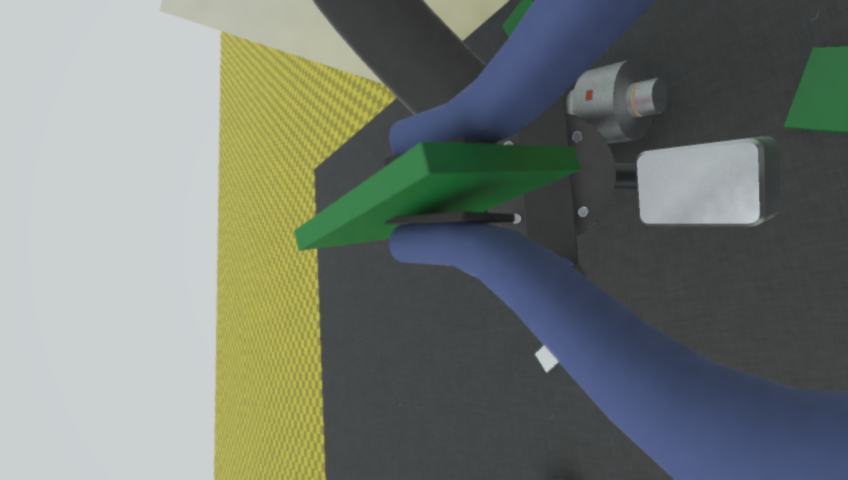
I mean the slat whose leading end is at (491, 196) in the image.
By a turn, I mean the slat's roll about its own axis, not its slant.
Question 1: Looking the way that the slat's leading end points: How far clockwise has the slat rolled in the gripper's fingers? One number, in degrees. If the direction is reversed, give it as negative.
-14
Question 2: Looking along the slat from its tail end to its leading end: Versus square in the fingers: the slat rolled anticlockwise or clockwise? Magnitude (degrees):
14 deg anticlockwise
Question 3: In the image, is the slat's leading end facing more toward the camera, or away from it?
Away
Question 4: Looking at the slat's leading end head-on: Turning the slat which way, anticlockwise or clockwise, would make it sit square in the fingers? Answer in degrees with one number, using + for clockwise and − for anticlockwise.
-14
